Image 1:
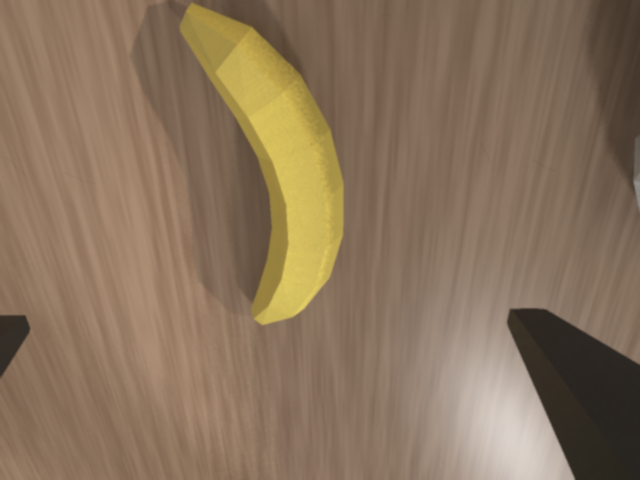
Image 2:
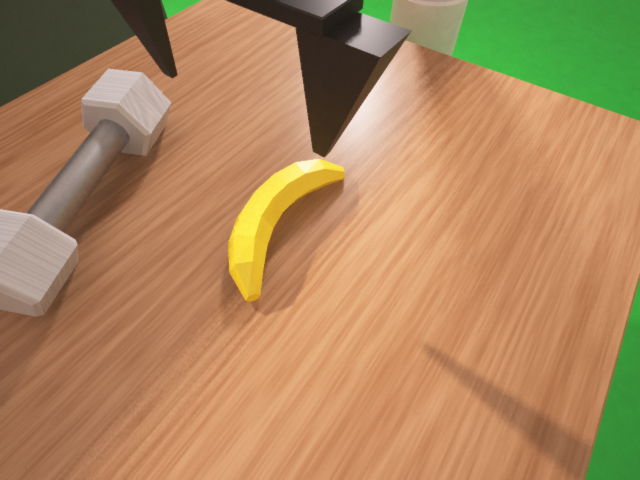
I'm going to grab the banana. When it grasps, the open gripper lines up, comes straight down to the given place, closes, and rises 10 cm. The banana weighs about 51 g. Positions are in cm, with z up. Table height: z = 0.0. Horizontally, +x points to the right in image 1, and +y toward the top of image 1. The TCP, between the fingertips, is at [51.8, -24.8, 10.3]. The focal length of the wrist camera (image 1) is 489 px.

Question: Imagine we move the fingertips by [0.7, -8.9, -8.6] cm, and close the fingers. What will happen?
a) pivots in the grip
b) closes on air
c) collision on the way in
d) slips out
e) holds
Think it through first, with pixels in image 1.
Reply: Open fingertips: [202, 356] and [420, 353]
Their height above the table: 1.6 cm
Way in: clear.
Between the pads: nothing. They close 1.8 cm to the side of it.
Answer: b

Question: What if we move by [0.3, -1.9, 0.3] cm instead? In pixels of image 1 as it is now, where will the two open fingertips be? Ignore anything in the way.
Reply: [59, 399] and [507, 393]
